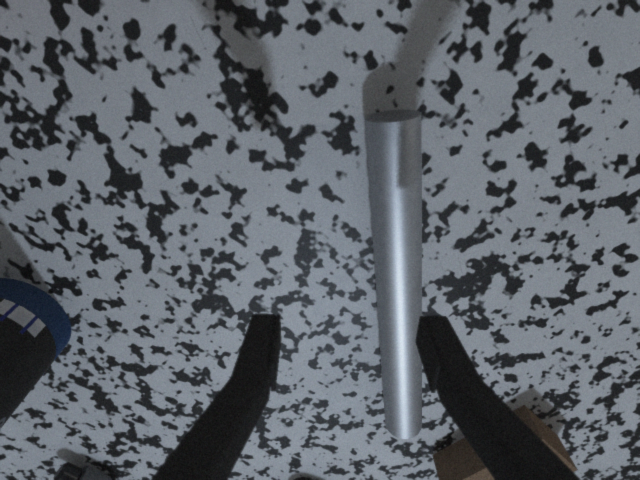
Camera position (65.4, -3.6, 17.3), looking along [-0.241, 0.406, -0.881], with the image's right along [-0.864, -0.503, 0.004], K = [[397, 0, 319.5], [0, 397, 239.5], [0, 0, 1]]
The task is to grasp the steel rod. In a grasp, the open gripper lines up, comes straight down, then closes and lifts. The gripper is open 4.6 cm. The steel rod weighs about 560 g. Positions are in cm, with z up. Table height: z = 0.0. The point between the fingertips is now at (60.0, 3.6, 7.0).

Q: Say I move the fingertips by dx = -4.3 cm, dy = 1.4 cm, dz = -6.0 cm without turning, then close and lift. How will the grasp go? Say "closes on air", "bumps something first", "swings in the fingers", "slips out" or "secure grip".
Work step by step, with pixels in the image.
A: Open fingertips: (353, 300) and (443, 301)
Their height above the table: 1.0 cm
Way in: clear.
The fingers overlap it by 1.3 cm from their tips.
Width at the pads: 2.3 cm
Once gripped, the pads press on it about 10° from head-on.
Weight: about 560 g
Center of mass: (399, 302), 0.1 cm horizontally from the middle of where it's gripped
The pads can hold that.
Answer: secure grip

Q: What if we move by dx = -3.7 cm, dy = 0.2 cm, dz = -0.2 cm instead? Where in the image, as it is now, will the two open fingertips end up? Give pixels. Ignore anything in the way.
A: (369, 368) and (495, 369)

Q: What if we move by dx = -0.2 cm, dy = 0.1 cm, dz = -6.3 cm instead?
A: (295, 242) and (391, 243)
